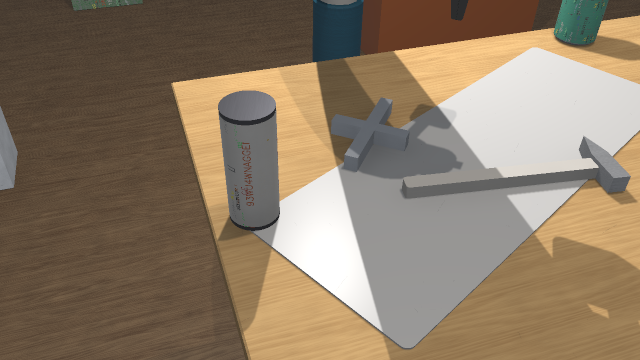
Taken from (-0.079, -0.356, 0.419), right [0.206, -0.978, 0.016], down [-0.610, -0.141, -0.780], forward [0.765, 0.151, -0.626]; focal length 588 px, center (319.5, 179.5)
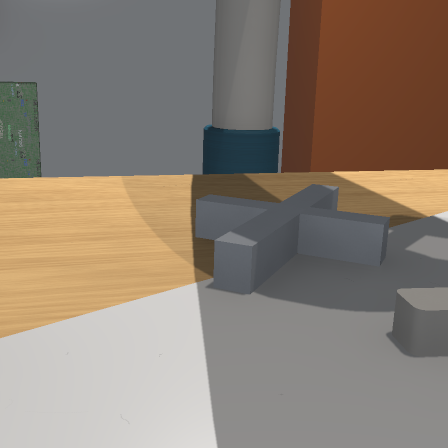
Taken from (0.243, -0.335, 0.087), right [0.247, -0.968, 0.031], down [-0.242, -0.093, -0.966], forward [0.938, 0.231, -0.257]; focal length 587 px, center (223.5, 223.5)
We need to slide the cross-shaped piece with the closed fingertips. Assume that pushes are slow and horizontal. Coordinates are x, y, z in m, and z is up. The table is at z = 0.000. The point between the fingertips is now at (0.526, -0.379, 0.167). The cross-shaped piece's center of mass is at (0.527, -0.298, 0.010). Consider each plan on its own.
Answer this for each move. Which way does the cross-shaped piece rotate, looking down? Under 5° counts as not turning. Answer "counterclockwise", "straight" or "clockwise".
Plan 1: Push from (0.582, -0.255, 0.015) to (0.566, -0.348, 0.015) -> clockwise
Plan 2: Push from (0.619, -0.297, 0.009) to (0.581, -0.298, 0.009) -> straight
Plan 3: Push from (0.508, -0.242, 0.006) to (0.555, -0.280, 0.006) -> clockwise
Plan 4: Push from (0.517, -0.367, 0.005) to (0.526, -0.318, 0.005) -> straight
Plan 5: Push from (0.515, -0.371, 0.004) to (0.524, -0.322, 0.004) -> straight
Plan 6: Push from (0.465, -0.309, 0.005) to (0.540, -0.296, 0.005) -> straight
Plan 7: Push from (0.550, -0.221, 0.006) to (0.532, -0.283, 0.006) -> straight
